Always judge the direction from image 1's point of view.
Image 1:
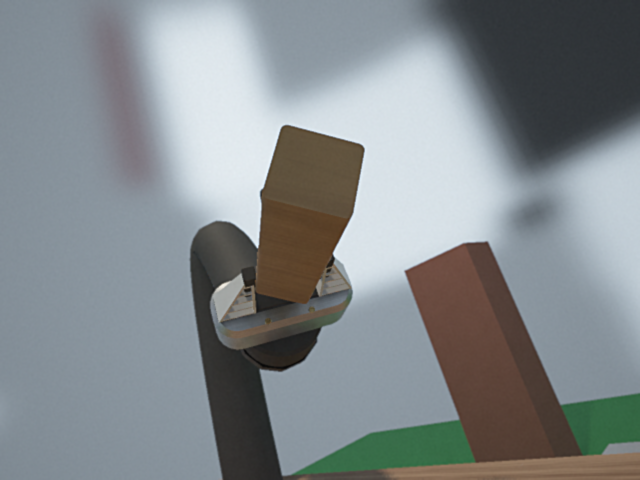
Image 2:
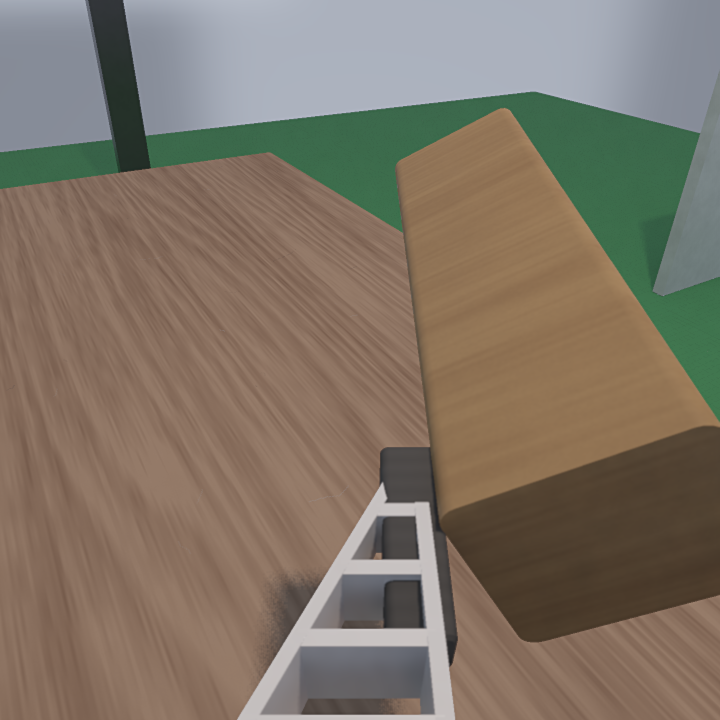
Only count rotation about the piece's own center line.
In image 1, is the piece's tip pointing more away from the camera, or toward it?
toward

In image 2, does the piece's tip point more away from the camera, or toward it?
away

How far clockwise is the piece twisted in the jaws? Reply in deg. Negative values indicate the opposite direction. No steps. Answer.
28.1

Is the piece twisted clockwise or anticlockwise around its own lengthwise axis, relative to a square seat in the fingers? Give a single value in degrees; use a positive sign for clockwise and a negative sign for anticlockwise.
28.1
